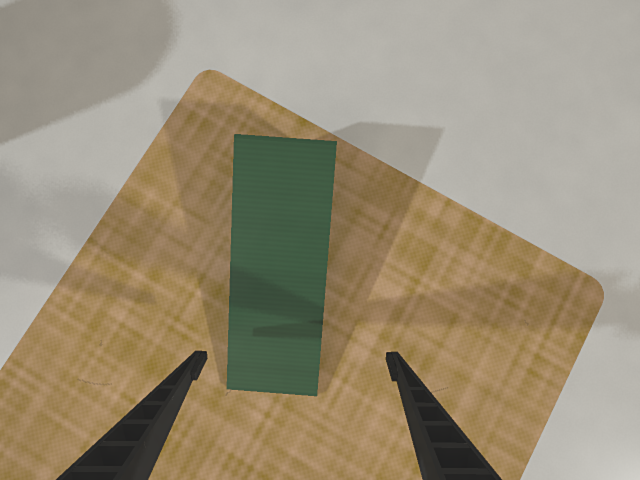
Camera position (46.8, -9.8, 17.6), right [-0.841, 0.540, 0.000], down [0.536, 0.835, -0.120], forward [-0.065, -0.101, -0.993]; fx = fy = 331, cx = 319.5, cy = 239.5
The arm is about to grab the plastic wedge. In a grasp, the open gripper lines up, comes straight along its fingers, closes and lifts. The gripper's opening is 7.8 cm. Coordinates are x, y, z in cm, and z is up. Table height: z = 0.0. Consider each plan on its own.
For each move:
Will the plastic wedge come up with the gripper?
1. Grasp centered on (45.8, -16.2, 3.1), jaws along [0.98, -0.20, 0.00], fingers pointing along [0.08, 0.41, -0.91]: No.
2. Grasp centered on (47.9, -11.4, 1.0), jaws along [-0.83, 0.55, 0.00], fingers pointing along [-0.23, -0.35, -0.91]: Yes.
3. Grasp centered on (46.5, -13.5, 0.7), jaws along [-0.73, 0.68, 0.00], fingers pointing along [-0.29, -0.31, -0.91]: Yes.
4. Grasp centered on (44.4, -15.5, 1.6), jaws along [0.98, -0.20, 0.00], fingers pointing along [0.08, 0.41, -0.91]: No.
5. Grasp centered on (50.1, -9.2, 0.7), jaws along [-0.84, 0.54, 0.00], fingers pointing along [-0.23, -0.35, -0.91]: Yes.
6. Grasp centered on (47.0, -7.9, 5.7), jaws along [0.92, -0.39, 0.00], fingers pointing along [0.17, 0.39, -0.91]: No.
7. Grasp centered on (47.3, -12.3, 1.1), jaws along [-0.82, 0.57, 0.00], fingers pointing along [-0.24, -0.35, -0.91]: Yes.
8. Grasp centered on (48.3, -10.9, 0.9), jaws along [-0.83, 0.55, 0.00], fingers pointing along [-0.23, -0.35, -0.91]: Yes.
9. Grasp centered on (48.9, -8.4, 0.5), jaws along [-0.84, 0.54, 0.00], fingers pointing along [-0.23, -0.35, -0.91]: Yes.
